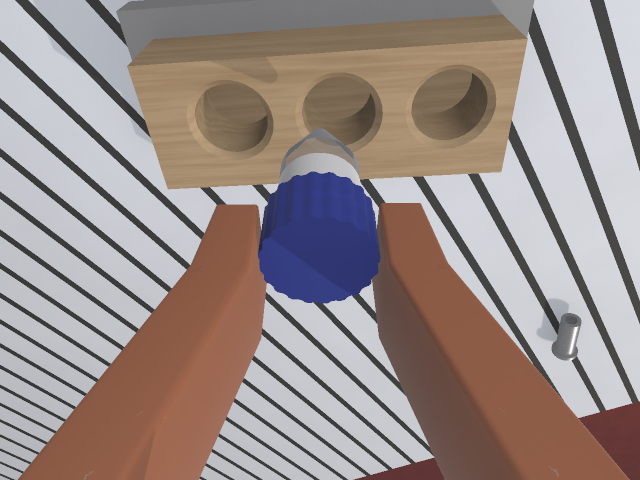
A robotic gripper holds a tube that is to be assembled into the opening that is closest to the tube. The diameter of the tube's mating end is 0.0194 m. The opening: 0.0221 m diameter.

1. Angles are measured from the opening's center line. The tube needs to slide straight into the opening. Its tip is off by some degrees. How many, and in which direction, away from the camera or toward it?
3 degrees, toward the camera.
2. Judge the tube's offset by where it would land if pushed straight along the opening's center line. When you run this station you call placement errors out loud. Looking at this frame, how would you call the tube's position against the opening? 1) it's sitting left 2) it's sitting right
1
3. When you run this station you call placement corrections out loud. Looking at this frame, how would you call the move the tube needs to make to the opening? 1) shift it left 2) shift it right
2
